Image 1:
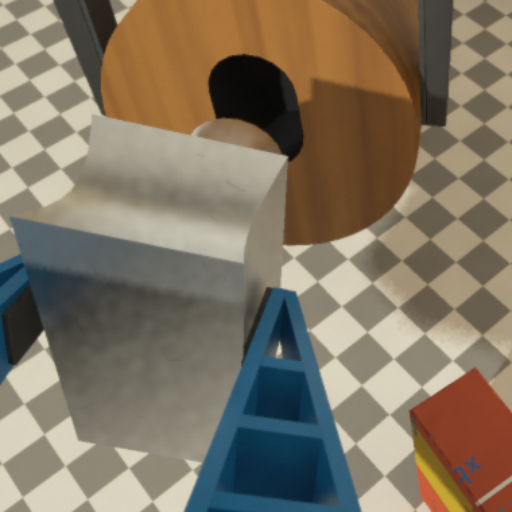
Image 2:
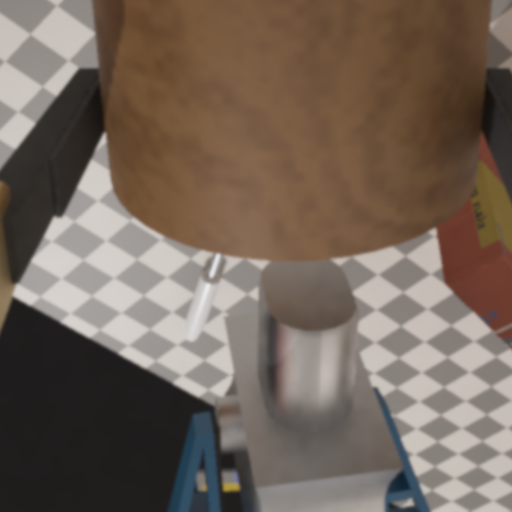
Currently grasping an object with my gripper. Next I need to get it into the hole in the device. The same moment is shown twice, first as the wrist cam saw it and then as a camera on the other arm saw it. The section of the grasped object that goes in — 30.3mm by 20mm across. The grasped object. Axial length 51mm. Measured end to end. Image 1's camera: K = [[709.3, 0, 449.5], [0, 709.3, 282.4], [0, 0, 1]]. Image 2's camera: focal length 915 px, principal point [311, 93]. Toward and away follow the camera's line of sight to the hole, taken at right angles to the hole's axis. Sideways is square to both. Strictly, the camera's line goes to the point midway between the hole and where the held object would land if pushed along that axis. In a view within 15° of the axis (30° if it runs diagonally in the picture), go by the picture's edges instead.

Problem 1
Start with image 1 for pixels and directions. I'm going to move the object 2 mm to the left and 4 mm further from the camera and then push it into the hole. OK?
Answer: No. Swing the object's back end 2.2° to the right, pivoting on its tip. Roll it 11.4° anticlockwise, as seen from its back end. Then make that move, and guide it straight in.

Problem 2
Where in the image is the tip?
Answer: [238, 177]

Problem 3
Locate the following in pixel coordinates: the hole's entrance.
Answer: [257, 113]

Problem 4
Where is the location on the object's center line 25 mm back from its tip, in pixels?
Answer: [200, 257]

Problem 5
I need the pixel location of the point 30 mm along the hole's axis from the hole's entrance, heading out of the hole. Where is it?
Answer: [224, 192]

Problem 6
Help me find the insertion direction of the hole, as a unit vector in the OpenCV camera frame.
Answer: [0.05, -0.72, 0.69]

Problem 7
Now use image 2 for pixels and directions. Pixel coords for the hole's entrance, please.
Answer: [291, 169]

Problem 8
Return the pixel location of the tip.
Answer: [307, 289]

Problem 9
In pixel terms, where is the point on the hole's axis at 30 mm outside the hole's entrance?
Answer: [292, 288]

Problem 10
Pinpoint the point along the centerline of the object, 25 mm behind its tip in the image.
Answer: [304, 381]

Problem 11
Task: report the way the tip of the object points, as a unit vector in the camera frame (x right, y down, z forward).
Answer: [0.03, -0.92, -0.39]

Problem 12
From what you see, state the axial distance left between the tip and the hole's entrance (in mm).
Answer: 28

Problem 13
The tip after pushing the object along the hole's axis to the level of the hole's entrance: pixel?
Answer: [307, 176]

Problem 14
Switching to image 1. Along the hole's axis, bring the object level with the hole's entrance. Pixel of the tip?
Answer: [268, 103]
